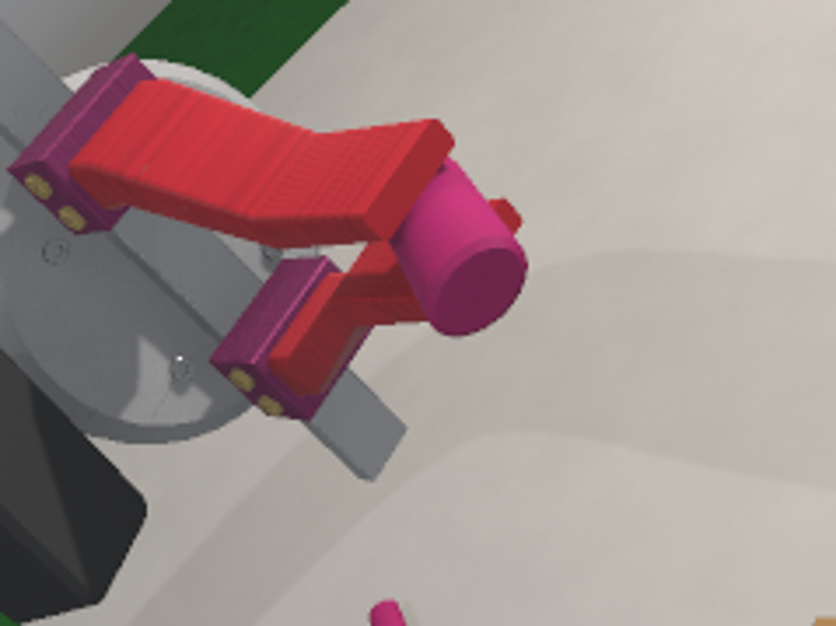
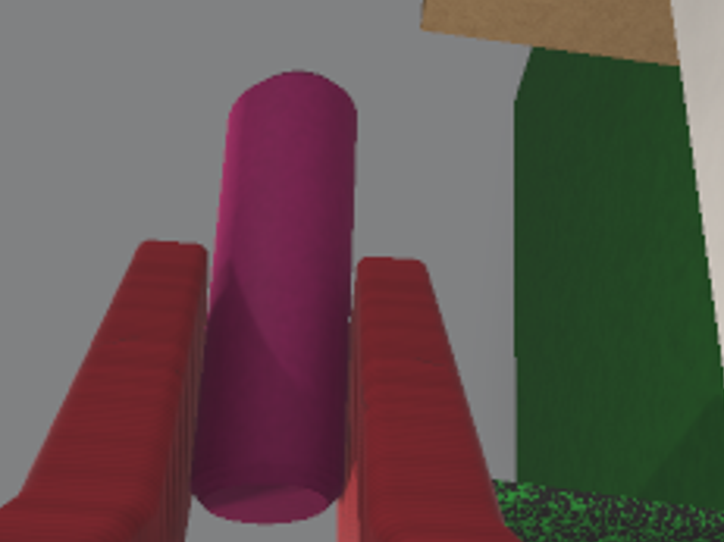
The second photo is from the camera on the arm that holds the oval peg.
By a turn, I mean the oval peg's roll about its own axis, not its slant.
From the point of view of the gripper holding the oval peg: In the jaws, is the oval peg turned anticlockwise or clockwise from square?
clockwise
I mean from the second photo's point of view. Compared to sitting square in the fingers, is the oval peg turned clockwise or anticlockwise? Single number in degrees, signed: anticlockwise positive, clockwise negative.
-11
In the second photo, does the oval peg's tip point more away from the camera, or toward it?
away
